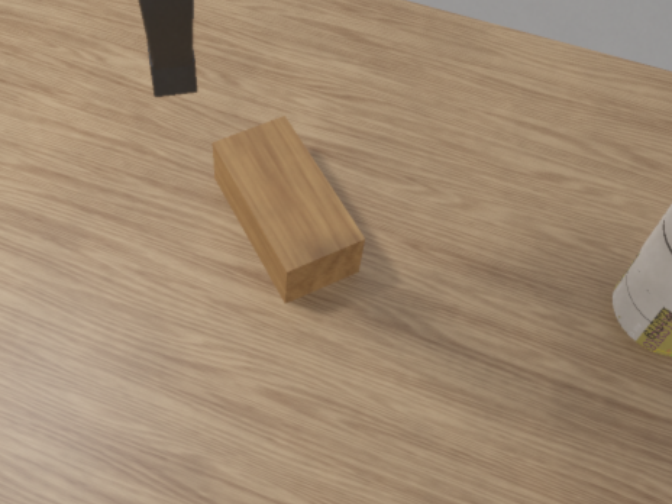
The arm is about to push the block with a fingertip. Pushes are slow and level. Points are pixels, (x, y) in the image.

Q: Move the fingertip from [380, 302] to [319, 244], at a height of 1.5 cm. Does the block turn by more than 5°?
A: No.
